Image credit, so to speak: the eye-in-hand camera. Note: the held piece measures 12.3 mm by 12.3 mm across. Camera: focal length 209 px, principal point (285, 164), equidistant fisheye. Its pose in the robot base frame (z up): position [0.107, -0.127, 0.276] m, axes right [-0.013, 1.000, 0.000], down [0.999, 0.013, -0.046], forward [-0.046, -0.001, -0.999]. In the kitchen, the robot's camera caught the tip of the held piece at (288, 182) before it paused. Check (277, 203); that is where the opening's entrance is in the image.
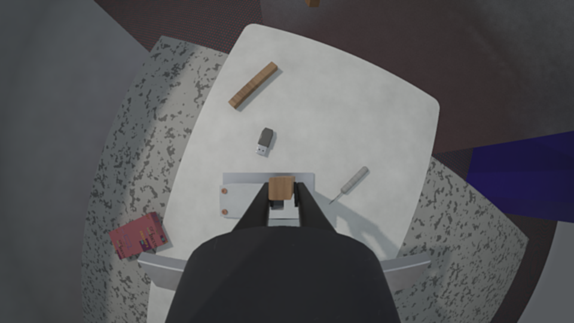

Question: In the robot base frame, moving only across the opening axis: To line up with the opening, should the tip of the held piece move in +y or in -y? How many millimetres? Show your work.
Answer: Move right ≈ -11.6 mm, along [-0.01, 1.00, 0.00]
Move down in the image ≈ 22.4 mm, along [1.00, 0.01, 0.00]
y: -11.6 × 1.0 + 22.4 × 0.01 = -11.4 mm
Answer: -y, 11.4 mm
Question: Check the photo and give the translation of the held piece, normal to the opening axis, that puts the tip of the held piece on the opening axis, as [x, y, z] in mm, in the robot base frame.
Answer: [22.6, -11.3, 0.0]
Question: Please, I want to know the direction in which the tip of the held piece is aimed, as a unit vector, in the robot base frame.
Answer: [0.00, 0.07, -1.00]
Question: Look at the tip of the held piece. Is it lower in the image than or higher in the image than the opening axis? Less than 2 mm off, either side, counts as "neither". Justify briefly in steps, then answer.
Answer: Tip at (288, 182), opening at (277, 203)
Gap along the axis ≈ 14.7 mm
Pushed straight in, it lands at (288, 181)
Its miss has a component of 21.9 px up in the image
Scale that way ≈ 0.98 px/mm
Offset = 21.9 / 0.98 = 22.3 mm
Answer: Higher
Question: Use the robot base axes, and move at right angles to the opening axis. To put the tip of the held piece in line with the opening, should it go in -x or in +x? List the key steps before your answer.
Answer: Move right ≈ -11.6 mm, along [-0.01, 1.00, 0.00]
Move down in the image ≈ 22.4 mm, along [1.00, 0.01, 0.00]
x: -11.6 × -0.01 + 22.4 × 1.0 = 22.5 mm
Answer: +x
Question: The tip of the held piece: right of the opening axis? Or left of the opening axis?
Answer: Right
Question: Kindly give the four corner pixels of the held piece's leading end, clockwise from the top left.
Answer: (282, 175), (295, 175), (295, 188), (282, 188)
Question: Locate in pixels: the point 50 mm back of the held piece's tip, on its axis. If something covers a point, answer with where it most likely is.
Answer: (284, 185)
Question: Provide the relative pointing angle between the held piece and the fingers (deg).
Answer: 30 deg
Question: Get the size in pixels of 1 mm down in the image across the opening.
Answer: 1.0
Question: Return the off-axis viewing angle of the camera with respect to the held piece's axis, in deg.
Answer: 4 deg
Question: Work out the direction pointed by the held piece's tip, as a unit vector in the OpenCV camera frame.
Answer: [0.07, 0.04, 1.00]
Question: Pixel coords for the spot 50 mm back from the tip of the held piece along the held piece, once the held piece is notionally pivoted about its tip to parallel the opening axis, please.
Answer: (290, 185)
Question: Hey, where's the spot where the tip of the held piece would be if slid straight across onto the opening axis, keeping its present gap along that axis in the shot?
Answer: (276, 205)
